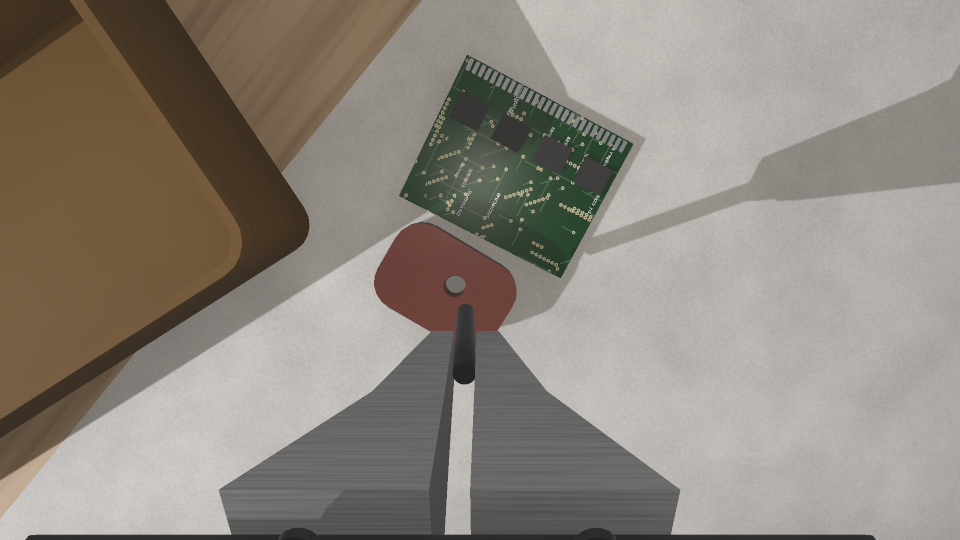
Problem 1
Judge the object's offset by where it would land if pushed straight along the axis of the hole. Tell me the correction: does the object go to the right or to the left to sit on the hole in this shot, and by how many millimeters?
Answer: To the left, 3.4 millimeters
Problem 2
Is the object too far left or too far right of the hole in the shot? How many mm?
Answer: Right, 3.4 mm
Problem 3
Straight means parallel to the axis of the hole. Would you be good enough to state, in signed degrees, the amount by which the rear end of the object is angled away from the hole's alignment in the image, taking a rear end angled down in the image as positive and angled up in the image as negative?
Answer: +4.0°
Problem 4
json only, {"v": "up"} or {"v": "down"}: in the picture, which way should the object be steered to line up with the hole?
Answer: {"v": "up"}
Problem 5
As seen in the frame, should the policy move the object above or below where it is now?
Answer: Above
